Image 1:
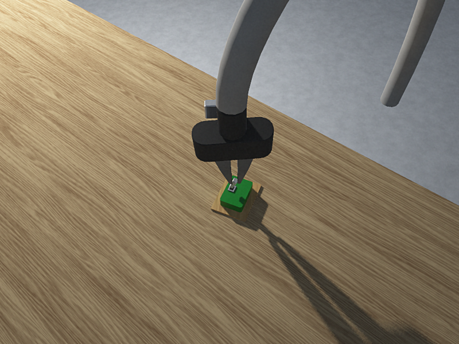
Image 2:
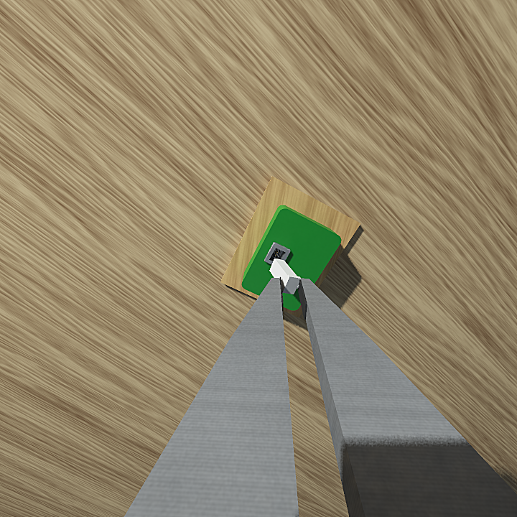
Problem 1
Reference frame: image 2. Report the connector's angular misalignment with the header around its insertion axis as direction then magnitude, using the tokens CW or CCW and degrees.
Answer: CCW 7
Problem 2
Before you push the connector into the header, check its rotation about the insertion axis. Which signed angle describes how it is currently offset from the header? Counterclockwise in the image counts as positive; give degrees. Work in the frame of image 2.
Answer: +7°
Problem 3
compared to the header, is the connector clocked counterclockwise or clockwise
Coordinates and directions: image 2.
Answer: counterclockwise
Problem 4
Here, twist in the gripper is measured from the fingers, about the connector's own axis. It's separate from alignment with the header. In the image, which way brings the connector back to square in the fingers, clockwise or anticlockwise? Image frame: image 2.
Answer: anticlockwise
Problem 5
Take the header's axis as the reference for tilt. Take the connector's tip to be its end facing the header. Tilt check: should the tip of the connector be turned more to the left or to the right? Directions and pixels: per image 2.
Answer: right
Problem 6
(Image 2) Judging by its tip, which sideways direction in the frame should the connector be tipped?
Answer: Right
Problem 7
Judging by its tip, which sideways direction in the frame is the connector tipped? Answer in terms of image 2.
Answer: Left
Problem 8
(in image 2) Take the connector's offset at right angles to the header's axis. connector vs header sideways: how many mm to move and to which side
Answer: 1.3 mm, right
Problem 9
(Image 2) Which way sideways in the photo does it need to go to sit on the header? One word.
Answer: right
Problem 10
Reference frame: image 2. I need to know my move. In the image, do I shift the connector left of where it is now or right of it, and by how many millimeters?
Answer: Right of it, 1.3 mm
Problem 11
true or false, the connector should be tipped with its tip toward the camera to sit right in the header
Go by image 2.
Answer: false
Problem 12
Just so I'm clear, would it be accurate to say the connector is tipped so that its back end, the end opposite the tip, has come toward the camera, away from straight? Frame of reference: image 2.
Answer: No
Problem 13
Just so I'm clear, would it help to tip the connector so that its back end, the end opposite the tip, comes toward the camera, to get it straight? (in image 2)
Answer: Yes
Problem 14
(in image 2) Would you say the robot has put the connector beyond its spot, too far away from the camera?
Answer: Yes
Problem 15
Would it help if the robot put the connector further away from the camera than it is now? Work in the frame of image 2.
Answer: No
